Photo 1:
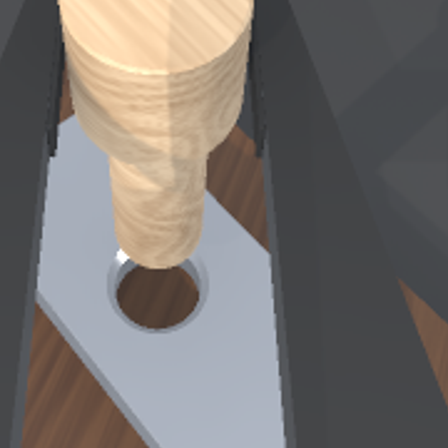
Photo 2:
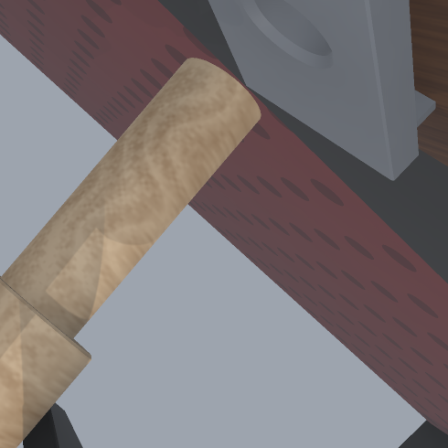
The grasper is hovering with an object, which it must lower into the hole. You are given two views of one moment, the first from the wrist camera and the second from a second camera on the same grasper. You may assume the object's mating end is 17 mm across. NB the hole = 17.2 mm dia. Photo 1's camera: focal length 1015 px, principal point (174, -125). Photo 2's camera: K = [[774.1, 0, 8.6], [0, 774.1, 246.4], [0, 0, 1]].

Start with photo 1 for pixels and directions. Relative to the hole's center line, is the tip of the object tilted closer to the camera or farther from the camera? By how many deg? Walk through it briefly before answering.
If it were straight, the object would be seen about 30° from end-on
It's seen about 23° from end-on
Its rear end leans 30 - 23 = 7° closer to the camera, so its tip points farther from the camera
Answer: farther, 7°
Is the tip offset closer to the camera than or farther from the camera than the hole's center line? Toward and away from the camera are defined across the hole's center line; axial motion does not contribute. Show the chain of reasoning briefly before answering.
Photo 1: tip at (158, 224), hole at (157, 282)
Photo 2: tip at (221, 90), hole at (285, 28)
Let g be the gap along the axis, d the offset away from photo 1's camera, and s the offset to the right in photo 1
s ≈ 0.0 mm
In photo 1 it looks 10.4 mm out along the axis: 0.45 g + 0.89 d = 10.4
In photo 2 it looks 14.6 mm out along the axis: 0.95 g + 0.3 d - 0.06 s = 14.6
Solving: g = 13.9 mm, d = 4.7 mm
Answer: farther
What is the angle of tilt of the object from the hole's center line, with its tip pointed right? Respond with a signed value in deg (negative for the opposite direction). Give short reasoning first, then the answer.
Tip at (158, 224)
50 mm back along its center line: (157, 94)
If it were straight, that would be at (160, 61)
The difference has a component of 2.7 px left
At about 6.3 px/mm, that's 2.7 / 6.3 = 0.4 mm
Its rear end leans asin(0.4 / 50) = 0° that way
Answer: 0
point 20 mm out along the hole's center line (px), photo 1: (158, 230)
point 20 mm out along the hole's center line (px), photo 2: (205, 116)
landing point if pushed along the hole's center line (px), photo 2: (275, 31)
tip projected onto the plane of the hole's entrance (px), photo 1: (158, 261)
